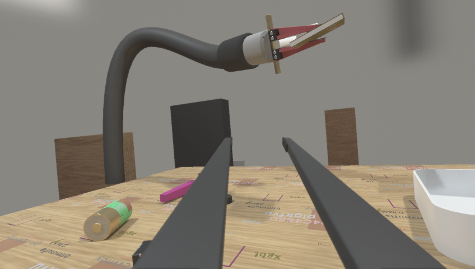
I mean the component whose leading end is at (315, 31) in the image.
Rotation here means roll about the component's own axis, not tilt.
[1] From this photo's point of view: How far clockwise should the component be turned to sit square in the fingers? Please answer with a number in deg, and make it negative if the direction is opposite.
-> 15
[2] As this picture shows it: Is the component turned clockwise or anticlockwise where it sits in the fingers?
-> Anticlockwise
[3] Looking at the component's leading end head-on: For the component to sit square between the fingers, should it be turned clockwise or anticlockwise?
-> Clockwise
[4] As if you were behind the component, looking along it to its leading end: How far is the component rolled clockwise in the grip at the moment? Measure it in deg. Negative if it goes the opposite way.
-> 15
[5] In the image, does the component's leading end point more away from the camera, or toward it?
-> Toward
